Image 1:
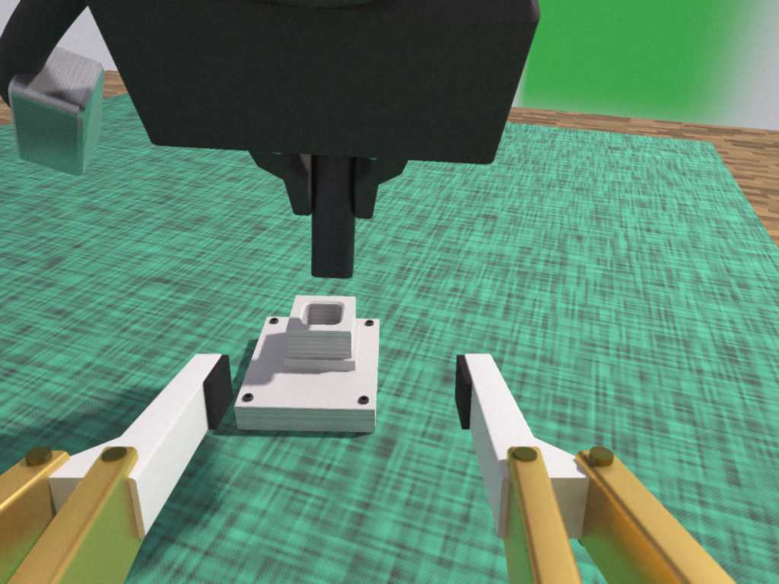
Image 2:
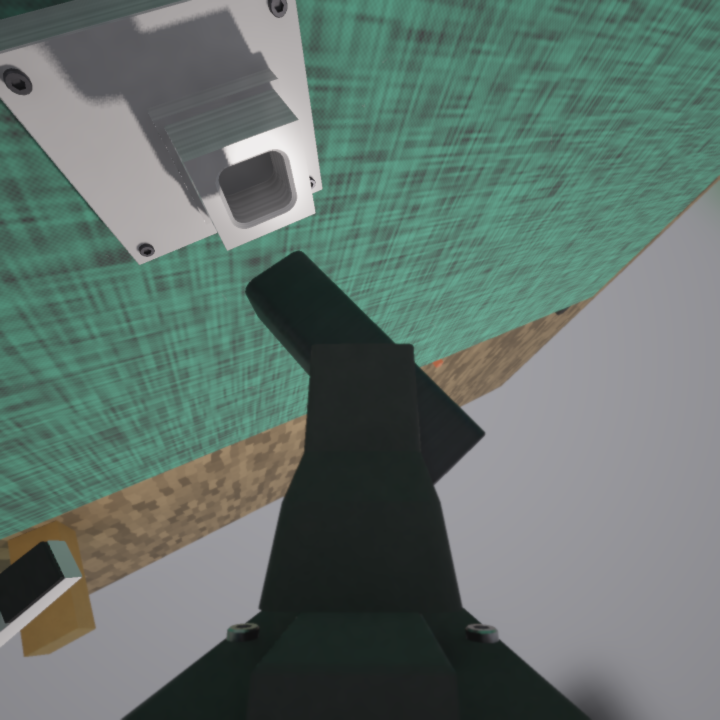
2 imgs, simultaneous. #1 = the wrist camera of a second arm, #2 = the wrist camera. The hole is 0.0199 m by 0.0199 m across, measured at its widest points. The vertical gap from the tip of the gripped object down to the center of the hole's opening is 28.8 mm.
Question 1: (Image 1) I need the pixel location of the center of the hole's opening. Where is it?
[322, 312]

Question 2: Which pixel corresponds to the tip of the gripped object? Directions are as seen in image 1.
[332, 271]

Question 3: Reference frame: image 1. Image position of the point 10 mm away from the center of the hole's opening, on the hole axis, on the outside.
[321, 295]

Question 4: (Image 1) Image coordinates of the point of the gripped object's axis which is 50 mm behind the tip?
[335, 165]

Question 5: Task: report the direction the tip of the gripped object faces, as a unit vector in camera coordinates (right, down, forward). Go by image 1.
[-0.06, 0.94, 0.35]

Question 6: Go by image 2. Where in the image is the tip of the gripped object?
[279, 286]

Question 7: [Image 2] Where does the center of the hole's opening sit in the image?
[259, 191]

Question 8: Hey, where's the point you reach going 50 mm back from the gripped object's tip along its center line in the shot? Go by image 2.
[402, 416]

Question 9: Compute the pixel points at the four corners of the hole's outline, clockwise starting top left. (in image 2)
[215, 174], [283, 149], [295, 205], [238, 229]

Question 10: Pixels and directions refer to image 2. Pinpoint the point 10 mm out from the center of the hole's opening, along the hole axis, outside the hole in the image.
[273, 212]

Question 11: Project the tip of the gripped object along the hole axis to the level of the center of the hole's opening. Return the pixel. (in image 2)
[241, 221]

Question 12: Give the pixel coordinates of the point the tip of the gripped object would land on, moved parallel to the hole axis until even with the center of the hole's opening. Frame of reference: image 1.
[334, 321]

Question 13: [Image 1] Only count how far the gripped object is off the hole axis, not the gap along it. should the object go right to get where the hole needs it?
no

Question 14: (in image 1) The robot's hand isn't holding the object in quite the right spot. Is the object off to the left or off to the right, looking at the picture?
It's off to the right.

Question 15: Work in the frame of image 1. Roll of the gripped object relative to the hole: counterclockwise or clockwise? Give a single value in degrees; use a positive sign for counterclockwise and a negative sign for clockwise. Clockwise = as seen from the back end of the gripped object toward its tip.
1

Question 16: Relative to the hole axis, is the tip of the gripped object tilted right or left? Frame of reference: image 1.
Left

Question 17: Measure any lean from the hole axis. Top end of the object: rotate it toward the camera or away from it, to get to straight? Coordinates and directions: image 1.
Toward

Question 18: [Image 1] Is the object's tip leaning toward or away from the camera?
It's leaning toward the camera.

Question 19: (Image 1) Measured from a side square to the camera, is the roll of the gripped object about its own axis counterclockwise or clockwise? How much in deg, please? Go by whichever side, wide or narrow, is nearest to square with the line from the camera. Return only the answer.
Clockwise, 4°

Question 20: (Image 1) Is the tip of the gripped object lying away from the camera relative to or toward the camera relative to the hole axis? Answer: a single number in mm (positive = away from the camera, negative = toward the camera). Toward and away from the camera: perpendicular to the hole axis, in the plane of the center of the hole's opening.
-9
